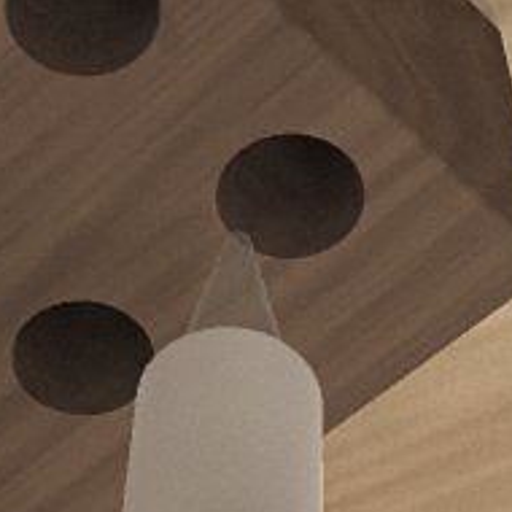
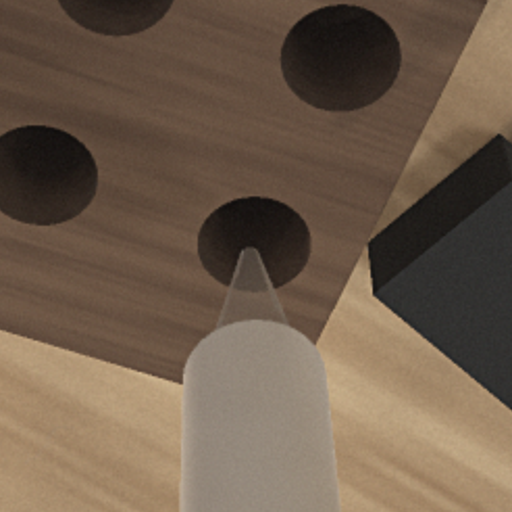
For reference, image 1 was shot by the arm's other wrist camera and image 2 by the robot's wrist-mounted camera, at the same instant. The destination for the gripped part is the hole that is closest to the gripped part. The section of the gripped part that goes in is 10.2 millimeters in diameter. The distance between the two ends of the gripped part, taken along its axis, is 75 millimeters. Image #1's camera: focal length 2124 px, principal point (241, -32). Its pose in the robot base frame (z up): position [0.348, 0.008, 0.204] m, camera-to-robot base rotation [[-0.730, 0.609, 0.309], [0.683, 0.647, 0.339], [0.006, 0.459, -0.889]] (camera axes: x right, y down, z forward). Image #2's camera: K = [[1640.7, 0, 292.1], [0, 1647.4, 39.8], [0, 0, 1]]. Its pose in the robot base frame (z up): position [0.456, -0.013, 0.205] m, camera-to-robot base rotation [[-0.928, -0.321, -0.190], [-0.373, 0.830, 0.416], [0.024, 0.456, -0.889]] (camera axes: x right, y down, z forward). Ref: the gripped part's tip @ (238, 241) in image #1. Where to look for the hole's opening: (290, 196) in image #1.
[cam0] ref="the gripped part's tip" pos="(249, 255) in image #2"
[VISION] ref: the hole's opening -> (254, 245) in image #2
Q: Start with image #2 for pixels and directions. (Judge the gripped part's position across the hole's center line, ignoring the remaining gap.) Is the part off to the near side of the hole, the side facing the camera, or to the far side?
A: near

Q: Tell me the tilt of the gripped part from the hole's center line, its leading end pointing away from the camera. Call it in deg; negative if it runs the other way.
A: 2.9

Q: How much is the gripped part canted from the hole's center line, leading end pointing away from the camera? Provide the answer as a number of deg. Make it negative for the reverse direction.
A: 2.9

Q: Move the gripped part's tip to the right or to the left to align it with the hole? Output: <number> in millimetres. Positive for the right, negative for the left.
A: 1

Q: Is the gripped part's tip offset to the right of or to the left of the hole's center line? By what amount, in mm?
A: 1 mm left

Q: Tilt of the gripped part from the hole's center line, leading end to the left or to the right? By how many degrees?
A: 1.3 deg left

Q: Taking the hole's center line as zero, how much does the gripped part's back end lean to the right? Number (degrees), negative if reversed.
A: 1.3
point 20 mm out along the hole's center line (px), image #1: (297, 333)
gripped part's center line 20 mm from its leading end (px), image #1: (230, 381)
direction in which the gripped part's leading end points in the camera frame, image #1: [0.03, -0.42, 0.91]
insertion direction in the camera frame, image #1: [-0.01, -0.46, 0.89]
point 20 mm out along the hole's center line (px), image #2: (255, 352)
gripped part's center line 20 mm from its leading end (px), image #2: (254, 362)
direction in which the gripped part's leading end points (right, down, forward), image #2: [-0.05, -0.41, 0.91]
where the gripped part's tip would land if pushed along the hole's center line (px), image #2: (249, 209)
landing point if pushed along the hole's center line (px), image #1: (237, 181)

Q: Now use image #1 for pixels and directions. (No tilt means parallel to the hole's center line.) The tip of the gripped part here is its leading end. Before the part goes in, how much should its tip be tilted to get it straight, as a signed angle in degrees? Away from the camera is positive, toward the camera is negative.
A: -2.4°
